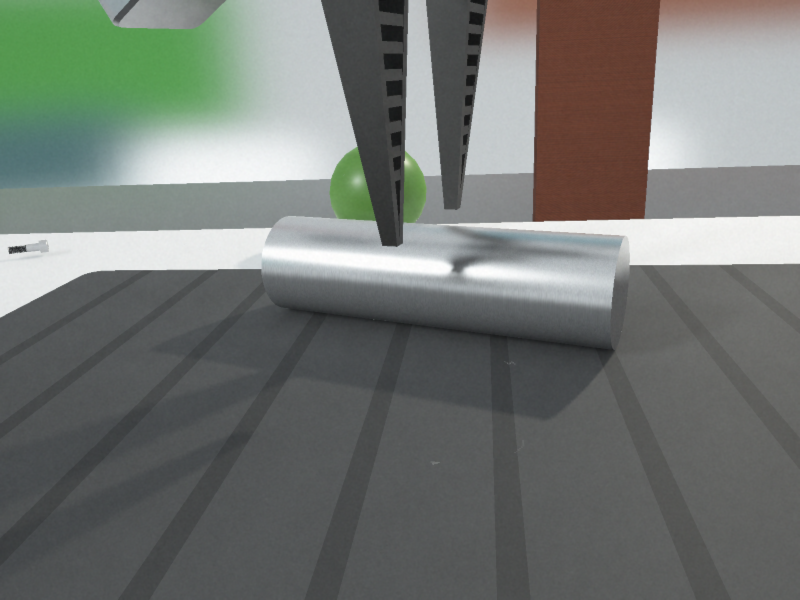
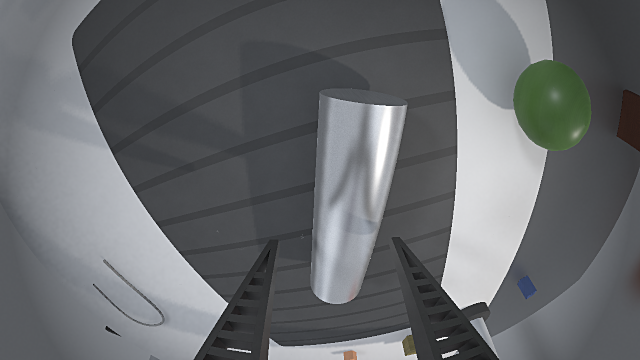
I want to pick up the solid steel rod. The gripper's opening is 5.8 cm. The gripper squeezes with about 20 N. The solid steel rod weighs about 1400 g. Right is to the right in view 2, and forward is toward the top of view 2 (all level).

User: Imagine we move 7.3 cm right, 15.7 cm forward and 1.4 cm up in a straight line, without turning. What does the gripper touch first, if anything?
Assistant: Nothing
